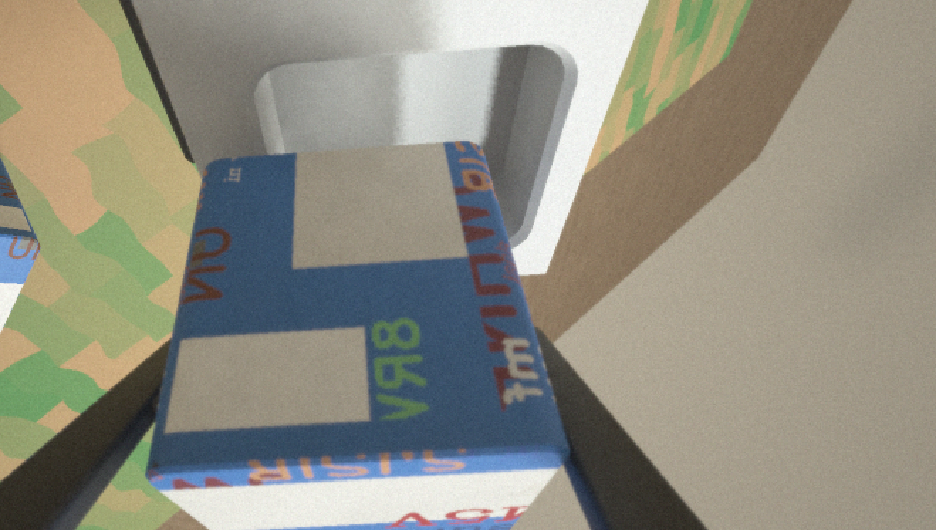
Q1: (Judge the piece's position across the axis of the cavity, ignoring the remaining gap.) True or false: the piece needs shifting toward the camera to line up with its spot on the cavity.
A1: True
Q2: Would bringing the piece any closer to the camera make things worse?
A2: No
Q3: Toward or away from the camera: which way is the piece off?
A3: Away from the camera
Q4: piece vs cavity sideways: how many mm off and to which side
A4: 14.4 mm, left
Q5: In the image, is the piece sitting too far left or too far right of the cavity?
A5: Left
